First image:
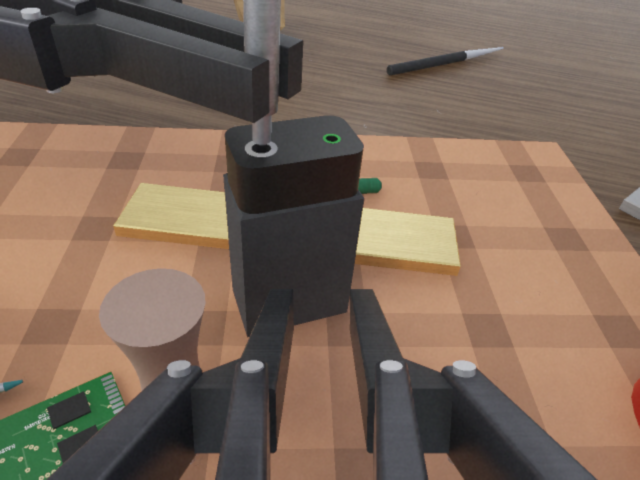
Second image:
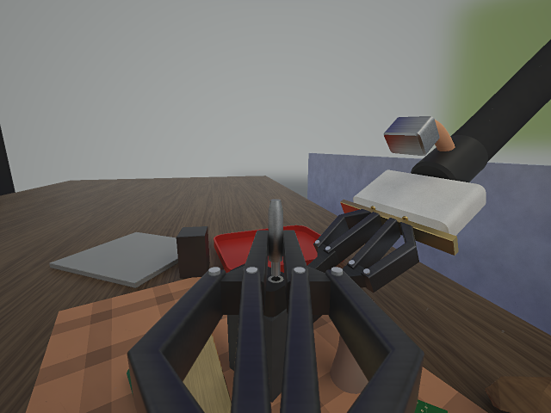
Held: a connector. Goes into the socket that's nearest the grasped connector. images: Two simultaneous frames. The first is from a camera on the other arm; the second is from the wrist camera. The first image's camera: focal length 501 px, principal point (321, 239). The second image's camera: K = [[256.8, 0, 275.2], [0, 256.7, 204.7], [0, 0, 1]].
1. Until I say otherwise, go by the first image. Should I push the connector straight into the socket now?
Yes. It's lined up and straight, so push it straight in.
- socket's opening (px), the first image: (261, 148)
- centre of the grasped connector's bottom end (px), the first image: (261, 141)
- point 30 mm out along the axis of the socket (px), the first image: (259, 49)
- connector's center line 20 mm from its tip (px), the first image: (261, 78)
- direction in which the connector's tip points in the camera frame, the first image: [-0.08, 0.73, 0.68]
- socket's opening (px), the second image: (275, 278)
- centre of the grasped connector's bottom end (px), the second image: (275, 275)
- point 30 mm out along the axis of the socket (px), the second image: (275, 234)
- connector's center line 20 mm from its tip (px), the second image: (275, 245)
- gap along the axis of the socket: 2 mm
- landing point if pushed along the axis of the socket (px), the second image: (275, 278)
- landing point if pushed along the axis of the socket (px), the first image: (261, 148)
